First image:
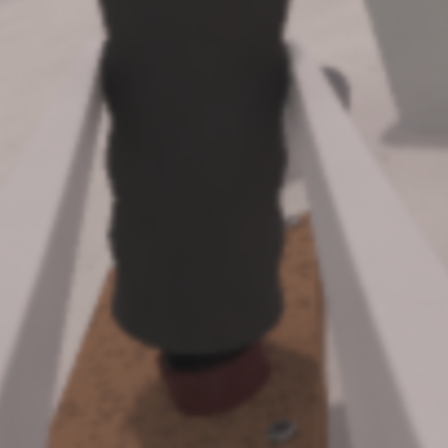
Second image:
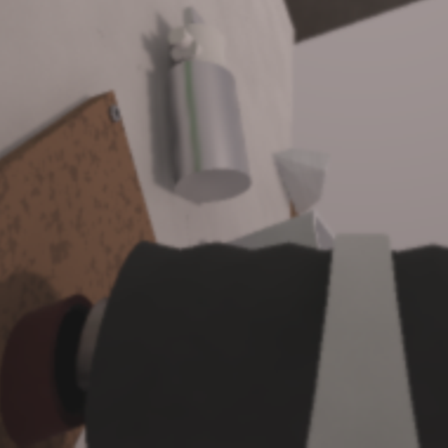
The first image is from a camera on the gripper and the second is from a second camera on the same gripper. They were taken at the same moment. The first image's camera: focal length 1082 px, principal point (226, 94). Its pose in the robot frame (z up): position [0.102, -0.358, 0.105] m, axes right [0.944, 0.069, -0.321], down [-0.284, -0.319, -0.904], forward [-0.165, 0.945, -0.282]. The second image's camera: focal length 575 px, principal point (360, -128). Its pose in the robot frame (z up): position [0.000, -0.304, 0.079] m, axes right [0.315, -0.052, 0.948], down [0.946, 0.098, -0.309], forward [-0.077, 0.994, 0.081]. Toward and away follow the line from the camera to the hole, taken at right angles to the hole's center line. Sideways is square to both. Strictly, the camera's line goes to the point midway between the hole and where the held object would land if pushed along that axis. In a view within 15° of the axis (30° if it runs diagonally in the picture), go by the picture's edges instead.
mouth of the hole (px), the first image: (206, 344)
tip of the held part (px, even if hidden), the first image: (198, 331)
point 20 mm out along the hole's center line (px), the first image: (167, 243)
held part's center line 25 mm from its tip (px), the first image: (196, 201)
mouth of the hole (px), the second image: (78, 357)
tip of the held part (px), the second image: (92, 341)
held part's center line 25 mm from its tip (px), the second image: (235, 343)
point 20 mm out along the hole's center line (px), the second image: (191, 313)
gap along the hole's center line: 2.1 mm
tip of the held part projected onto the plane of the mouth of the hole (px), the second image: (80, 346)
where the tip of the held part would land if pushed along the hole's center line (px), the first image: (202, 342)

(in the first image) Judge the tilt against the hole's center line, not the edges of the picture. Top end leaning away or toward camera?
toward

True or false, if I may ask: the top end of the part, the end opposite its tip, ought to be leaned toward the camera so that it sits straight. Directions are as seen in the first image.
False

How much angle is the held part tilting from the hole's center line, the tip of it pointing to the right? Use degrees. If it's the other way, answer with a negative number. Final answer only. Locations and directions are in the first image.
-17

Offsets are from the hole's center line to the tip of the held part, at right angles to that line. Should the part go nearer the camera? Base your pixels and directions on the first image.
Yes

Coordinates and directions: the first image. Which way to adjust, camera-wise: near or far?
Near.

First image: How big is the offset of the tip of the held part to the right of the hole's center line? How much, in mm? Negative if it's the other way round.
-0.5
